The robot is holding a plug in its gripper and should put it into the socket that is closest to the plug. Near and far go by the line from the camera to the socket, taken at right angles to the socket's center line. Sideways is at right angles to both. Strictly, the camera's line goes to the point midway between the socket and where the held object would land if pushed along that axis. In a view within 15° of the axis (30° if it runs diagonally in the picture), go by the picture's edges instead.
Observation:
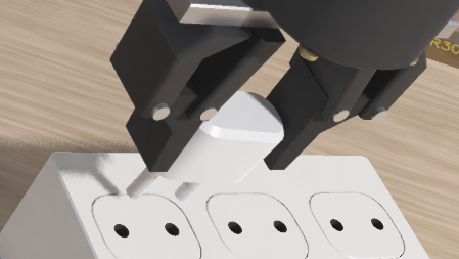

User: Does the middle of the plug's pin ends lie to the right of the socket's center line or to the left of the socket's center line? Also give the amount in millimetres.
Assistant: left, 4.2 mm
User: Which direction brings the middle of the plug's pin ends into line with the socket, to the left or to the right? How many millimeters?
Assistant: right, 4.2 mm
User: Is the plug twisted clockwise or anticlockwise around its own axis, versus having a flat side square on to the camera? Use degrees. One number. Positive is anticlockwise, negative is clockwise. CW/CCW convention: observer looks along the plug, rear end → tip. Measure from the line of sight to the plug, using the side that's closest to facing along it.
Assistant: -34
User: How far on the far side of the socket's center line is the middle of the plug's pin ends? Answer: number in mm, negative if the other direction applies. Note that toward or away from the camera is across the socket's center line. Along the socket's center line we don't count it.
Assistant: -4.6
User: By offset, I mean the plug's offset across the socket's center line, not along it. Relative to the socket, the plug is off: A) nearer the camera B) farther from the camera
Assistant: A
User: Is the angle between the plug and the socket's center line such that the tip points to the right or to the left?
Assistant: left
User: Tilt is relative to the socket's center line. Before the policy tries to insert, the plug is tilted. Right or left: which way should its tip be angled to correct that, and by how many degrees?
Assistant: Right, 5 degrees
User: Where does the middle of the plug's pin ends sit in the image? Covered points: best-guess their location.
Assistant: [155, 195]
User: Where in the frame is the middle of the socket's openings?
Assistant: [147, 230]
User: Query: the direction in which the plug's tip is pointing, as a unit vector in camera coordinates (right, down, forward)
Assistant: [-0.49, 0.60, 0.64]
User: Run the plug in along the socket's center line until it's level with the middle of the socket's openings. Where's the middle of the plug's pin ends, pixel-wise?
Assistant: [129, 229]
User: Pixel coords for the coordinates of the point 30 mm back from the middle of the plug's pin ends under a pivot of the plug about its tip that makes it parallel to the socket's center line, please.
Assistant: [207, 127]
